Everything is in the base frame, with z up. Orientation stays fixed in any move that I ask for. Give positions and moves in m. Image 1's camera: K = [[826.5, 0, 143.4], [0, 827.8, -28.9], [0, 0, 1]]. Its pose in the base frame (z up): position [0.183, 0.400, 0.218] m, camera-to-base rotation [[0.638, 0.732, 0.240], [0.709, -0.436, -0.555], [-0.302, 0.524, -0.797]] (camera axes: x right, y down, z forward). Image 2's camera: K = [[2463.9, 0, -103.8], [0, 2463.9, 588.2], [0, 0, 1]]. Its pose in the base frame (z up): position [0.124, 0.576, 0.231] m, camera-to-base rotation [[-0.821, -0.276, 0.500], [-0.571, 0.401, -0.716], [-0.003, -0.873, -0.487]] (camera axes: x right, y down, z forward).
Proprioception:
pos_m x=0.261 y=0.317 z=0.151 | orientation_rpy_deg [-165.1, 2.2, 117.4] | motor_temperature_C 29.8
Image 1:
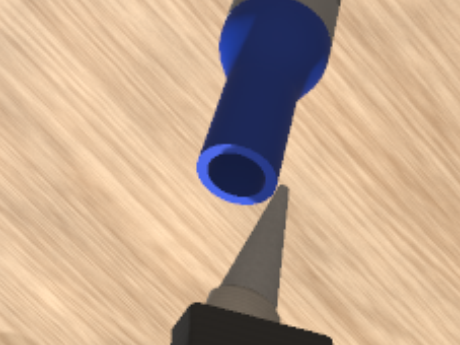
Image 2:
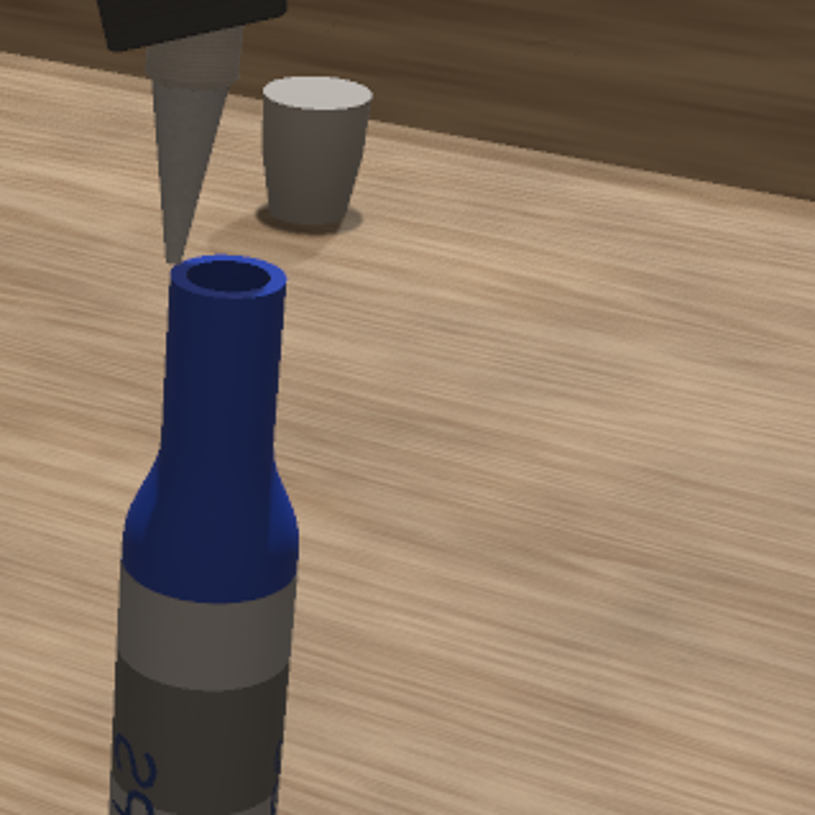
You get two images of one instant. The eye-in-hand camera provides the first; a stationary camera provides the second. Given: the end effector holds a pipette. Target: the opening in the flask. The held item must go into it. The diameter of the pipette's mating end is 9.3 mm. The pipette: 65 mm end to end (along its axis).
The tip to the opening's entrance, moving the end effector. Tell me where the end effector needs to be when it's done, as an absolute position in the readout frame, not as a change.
x=0.258 y=0.308 z=0.147

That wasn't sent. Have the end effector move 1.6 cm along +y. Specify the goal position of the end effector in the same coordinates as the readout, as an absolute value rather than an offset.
x=0.261 y=0.333 z=0.151
